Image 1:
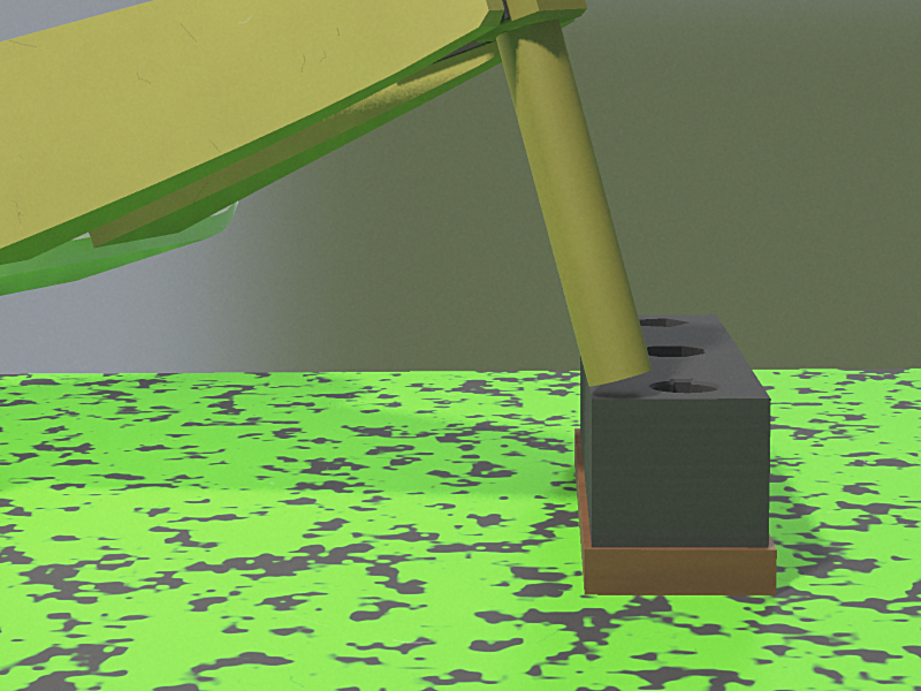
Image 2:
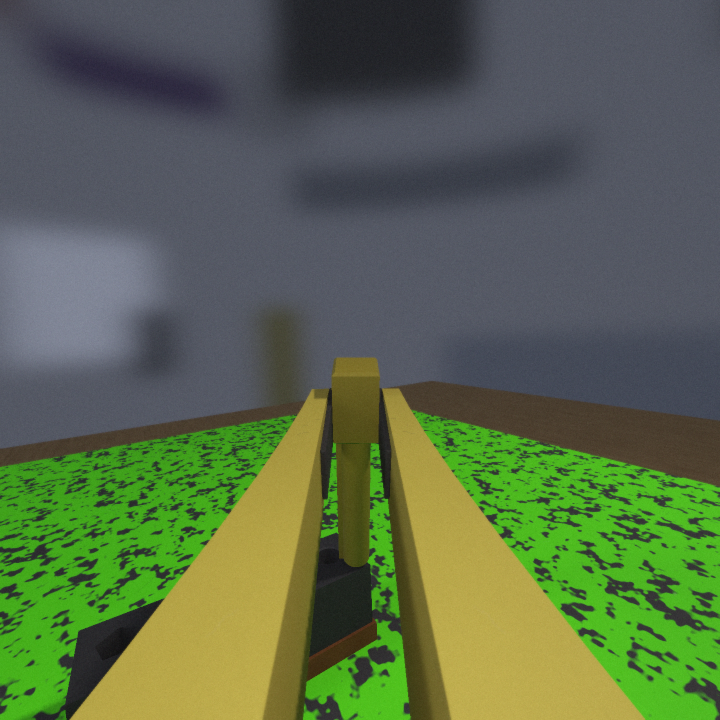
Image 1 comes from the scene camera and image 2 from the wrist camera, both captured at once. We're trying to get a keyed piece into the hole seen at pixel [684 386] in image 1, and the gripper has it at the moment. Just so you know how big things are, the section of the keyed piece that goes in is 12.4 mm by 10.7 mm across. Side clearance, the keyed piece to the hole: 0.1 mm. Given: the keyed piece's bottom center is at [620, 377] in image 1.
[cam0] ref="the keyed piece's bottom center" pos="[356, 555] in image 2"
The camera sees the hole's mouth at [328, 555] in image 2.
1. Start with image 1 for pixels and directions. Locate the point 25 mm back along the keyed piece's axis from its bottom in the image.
[580, 229]
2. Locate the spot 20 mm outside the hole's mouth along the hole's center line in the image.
[685, 267]
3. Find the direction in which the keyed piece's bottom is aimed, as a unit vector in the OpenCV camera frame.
[0.26, 0.97, 0.02]
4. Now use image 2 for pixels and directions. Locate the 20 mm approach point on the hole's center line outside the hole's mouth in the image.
[325, 510]
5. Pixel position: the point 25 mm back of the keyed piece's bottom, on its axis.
[356, 507]
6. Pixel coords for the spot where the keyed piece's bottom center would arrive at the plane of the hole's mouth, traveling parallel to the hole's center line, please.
[356, 562]
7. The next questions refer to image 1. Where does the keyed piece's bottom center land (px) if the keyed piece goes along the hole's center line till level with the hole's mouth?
[620, 394]
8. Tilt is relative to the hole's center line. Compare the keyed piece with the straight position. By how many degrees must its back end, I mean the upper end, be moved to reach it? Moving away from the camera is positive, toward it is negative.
-5.9°
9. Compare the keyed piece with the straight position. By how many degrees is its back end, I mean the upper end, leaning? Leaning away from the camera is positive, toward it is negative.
+5.9°
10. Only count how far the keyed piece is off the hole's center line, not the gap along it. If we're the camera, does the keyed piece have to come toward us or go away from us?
away from us
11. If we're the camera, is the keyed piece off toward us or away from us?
toward us
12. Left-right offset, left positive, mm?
11 mm
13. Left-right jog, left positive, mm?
-11 mm
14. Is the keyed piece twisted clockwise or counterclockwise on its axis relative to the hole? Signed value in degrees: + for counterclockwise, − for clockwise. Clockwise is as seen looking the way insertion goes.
-31.9
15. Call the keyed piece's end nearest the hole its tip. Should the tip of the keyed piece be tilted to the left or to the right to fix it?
The tip should be tilted to the left.
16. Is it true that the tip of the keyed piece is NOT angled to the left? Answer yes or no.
yes
